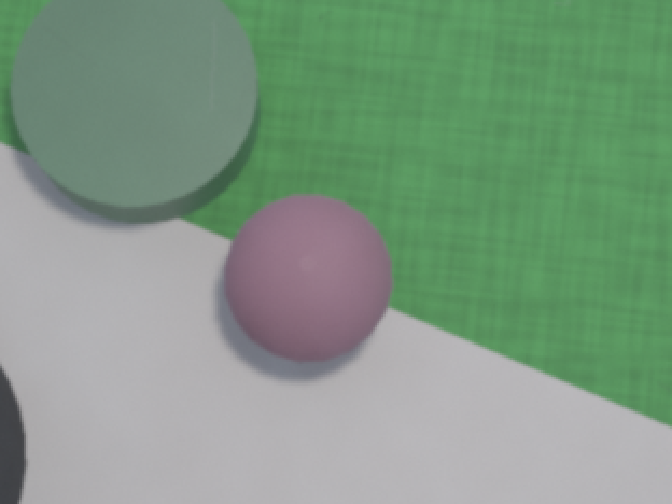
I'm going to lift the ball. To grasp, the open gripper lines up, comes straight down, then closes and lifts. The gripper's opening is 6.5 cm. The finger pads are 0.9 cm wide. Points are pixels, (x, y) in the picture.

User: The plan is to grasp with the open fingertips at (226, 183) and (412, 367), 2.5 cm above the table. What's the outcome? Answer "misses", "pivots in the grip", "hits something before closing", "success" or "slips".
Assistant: success
